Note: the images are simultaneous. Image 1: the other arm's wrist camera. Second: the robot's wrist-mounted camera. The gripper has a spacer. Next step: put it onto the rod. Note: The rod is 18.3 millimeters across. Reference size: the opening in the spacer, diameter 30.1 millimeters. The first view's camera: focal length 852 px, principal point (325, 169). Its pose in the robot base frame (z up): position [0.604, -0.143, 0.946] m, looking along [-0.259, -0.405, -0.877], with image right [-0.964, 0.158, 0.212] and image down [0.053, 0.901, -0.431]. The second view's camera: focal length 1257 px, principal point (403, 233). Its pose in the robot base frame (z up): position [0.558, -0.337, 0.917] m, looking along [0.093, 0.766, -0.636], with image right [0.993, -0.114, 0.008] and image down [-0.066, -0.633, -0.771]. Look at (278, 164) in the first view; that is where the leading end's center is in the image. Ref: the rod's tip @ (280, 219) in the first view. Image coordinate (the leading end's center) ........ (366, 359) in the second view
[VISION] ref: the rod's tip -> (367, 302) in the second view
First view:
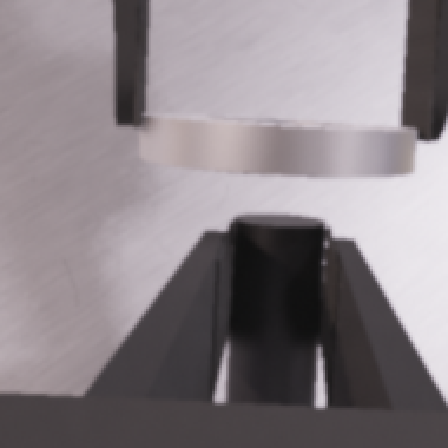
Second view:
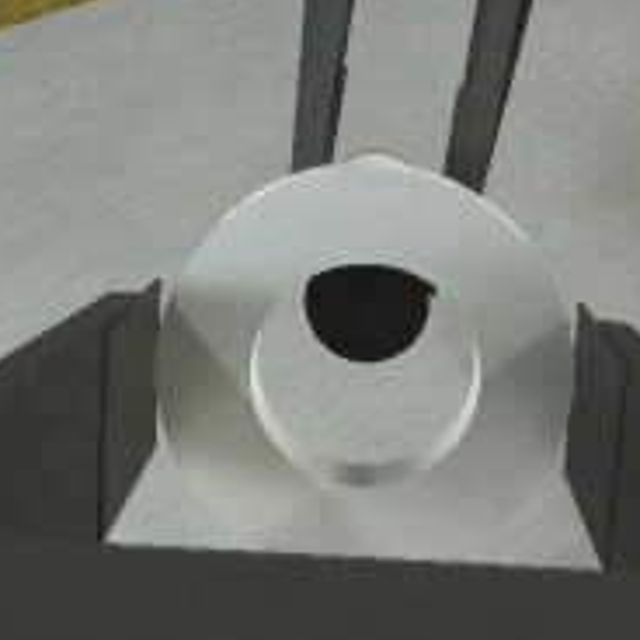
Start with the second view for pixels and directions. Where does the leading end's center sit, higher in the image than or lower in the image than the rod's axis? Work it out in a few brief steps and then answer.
Leading end at (366, 359), rod at (367, 302)
Gap along the axis ≈ 10.4 mm
Pushed straight on, it lands at (367, 341)
Its miss has a component of 39.7 px down in the image
Scale that way ≈ 6.72 px/mm
Offset = 39.7 / 6.72 = 5.9 mm
=> lower
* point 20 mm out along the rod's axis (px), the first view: (286, 117)
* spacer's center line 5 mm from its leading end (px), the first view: (280, 139)
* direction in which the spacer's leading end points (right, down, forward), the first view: [-0.06, 1.00, 0.08]
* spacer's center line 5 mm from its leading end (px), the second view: (365, 369)
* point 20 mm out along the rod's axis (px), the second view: (365, 334)
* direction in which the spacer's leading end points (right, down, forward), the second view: [-0.01, -0.15, 0.99]
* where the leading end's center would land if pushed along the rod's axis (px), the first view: (275, 215)
